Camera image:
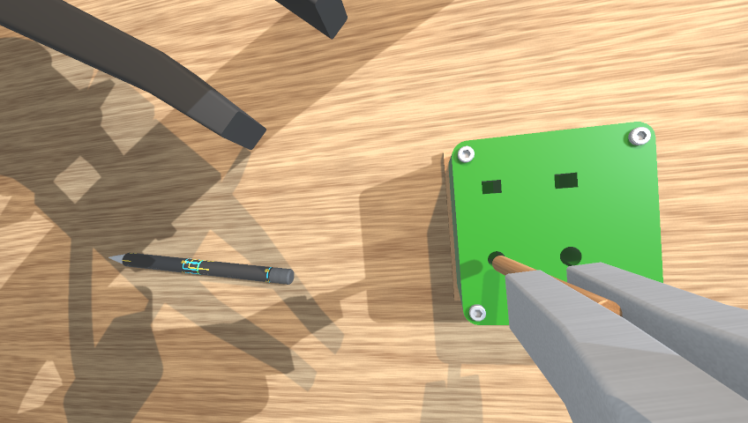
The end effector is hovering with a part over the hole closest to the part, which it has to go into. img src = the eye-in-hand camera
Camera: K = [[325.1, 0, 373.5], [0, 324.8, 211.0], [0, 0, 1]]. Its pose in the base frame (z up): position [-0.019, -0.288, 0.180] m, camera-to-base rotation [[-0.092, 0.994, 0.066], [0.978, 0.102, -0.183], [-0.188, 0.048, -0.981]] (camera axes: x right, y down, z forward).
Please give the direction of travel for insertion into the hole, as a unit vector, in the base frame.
[0.00, 0.00, -1.00]

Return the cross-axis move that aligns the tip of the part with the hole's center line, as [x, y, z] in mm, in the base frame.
[0.1, 0.1, 0.0]

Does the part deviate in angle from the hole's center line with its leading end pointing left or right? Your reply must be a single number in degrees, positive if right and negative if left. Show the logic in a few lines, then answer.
Leading end at [500, 263]
10 mm back along its center line: [511, 269]
If it were straight, that would be at [506, 269]
The difference has a component of 5.5 px right
At about 3.08 px/mm, that's 5.5 / 3.08 = 1.8 mm
Its tail end leans asin(1.8 / 10) = 10° that way, so its leading end points left
So: -10

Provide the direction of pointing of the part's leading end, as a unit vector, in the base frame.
[0.04, -0.17, -0.98]

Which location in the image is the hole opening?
[496, 259]

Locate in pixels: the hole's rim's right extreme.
[505, 260]

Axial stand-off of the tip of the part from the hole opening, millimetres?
Unclear when looking along the axis: about 1 to 16 mm. A look from the side would settle it.

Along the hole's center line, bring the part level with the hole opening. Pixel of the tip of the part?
[496, 259]
